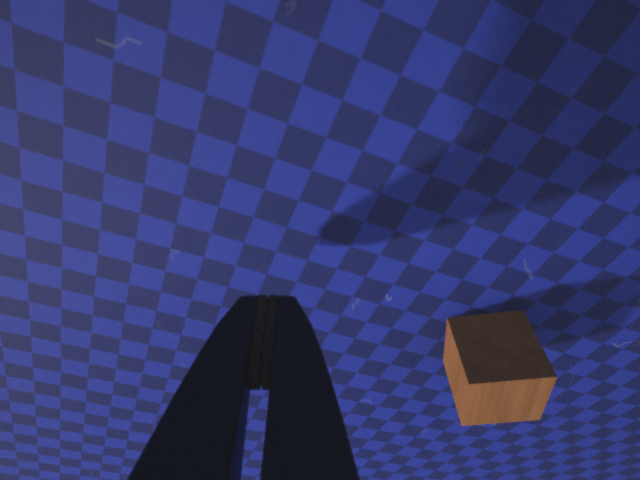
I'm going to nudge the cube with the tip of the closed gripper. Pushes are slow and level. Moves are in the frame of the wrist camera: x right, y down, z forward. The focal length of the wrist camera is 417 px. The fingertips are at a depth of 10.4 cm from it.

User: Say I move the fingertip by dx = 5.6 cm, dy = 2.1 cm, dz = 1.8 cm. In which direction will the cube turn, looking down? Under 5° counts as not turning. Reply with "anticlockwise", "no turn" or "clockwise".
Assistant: clockwise
